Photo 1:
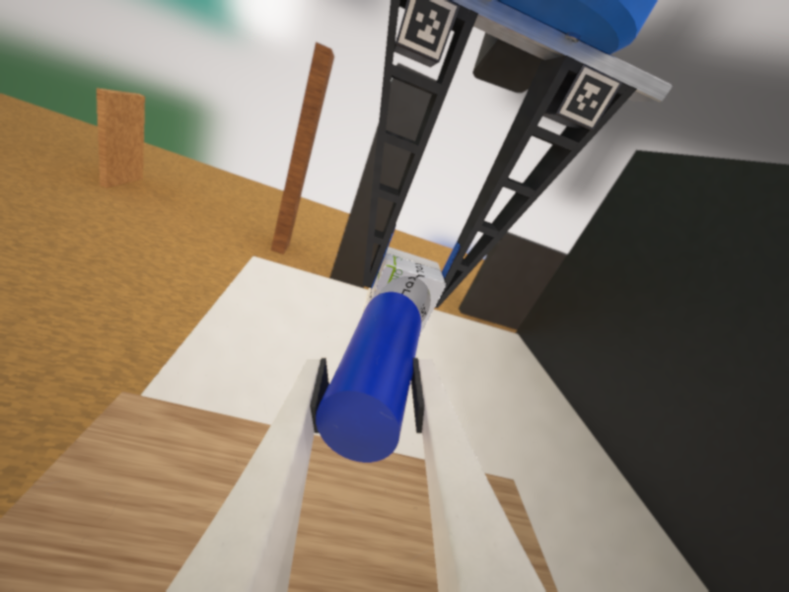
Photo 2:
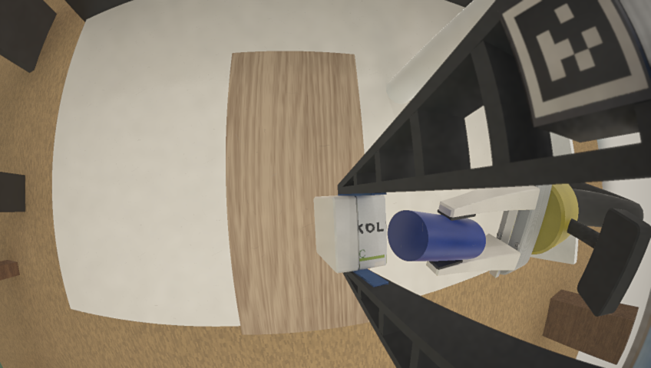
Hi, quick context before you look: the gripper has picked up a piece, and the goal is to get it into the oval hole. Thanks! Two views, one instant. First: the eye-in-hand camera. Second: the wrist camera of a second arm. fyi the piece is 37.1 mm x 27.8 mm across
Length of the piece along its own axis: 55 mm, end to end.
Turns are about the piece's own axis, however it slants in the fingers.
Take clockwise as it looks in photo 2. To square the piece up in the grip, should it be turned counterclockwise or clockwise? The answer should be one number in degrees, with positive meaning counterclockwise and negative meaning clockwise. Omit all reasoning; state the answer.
-9

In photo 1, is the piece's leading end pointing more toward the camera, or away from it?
away

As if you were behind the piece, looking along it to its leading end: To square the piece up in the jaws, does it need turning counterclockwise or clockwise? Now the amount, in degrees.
counterclockwise, 9°

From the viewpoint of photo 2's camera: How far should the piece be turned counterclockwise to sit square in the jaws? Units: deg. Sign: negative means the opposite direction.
-9
